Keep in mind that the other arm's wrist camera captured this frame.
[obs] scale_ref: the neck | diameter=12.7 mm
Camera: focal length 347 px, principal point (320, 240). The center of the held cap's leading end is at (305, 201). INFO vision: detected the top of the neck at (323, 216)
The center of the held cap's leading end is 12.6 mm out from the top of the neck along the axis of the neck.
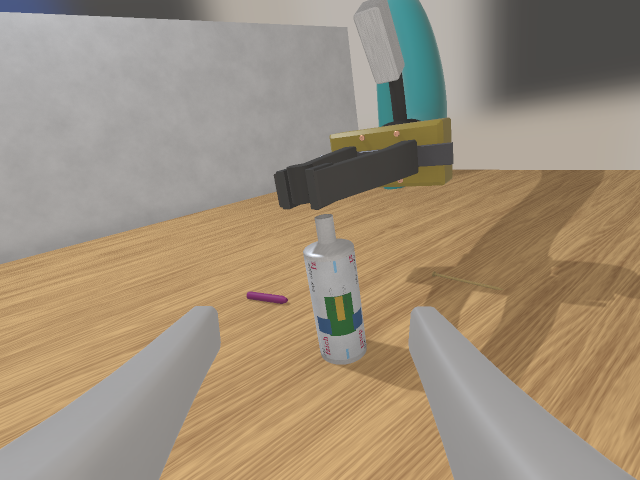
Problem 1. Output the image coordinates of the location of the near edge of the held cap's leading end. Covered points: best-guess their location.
(305, 204)

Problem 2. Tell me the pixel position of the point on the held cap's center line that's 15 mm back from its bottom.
(301, 178)

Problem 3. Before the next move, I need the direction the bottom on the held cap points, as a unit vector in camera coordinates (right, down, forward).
[0.15, 0.94, 0.31]

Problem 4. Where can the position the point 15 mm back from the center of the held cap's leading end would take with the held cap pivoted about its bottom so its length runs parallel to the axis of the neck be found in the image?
(301, 178)

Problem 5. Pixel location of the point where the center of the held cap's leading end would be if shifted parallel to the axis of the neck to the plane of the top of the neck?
(308, 219)

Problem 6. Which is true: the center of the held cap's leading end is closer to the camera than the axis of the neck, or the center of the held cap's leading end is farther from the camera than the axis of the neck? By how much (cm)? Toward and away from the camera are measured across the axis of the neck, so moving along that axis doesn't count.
Unclear from this view: probably between 0.9 cm closer and 0.3 cm farther. A closer look or another angle would help.

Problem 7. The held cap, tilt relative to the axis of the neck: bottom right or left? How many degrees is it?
0°
